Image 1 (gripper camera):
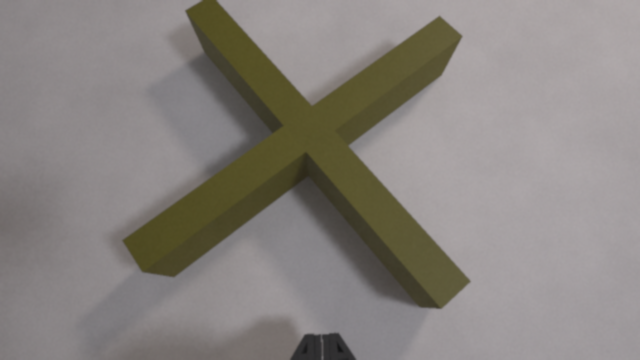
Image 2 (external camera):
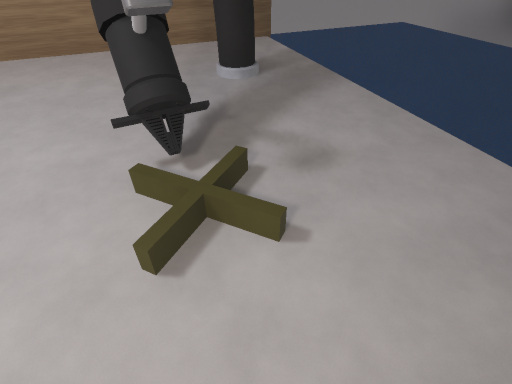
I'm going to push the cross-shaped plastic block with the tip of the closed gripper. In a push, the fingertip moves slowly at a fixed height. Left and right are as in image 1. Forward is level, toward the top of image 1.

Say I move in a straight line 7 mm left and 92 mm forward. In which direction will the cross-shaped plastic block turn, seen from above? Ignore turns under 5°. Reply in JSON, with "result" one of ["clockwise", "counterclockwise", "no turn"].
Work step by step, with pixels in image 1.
The push goes from [322, 347] to [305, 118].
In image 1, it goes mostly up.
The center of mass is at [310, 143]. Projected to the push's height, it's at [309, 135].
The push's line passes through the center of mass.
Pushing up, through the center of mass, slides it with almost no turn.
Answer: {"result": "no turn"}
